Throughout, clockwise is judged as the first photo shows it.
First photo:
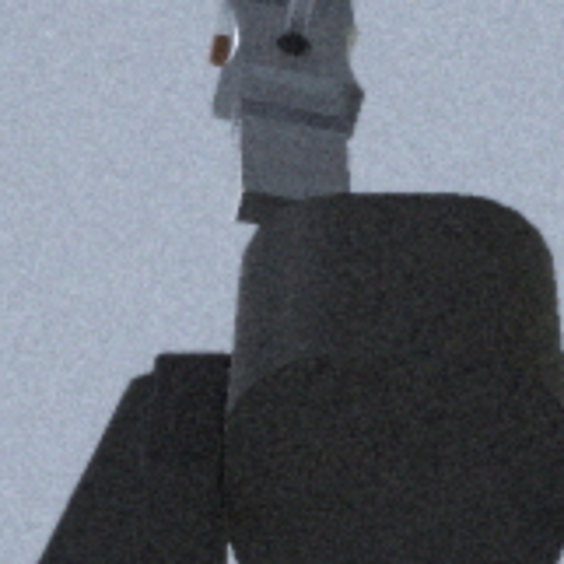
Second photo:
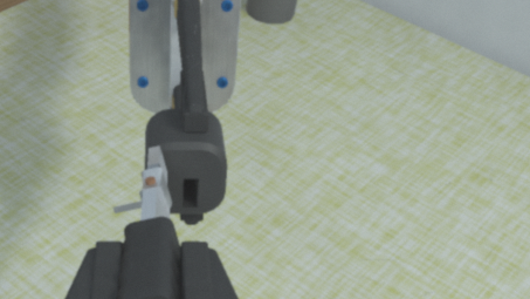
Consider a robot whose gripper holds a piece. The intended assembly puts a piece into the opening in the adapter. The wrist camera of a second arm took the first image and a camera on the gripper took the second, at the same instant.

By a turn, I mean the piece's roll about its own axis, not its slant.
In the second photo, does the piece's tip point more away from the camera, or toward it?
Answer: Away

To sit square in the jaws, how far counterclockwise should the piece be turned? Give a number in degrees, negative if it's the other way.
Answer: +15
